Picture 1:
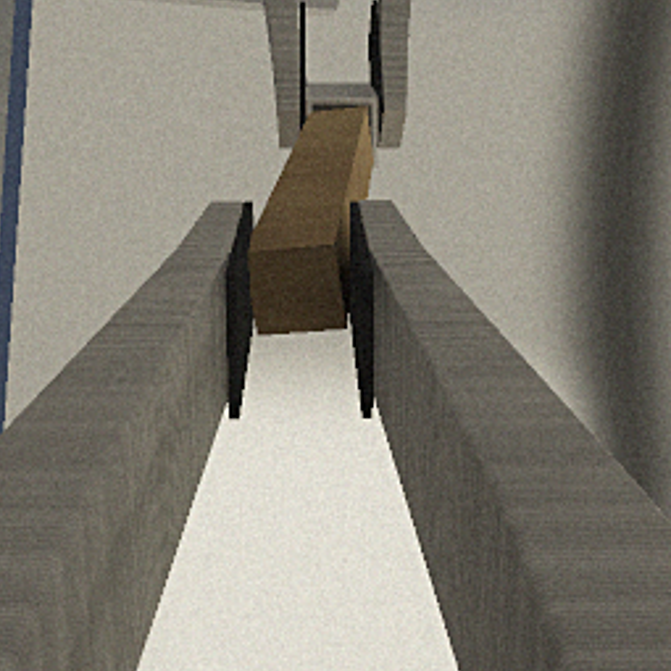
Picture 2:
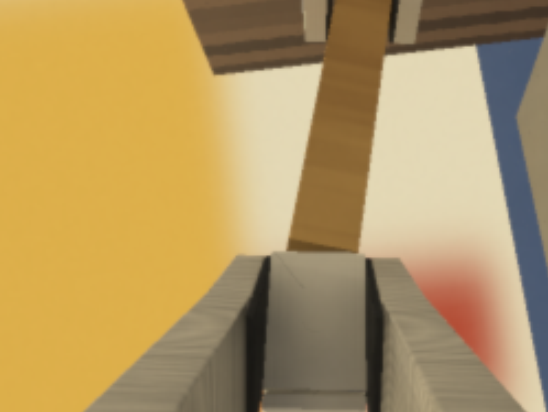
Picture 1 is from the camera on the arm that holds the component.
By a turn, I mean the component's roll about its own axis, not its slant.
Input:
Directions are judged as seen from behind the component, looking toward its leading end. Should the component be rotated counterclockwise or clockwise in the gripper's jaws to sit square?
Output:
Clockwise

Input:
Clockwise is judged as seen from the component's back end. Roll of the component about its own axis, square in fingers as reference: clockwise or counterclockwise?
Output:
Counterclockwise

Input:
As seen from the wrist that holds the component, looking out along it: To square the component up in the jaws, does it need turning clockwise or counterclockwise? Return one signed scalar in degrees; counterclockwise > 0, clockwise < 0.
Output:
-8
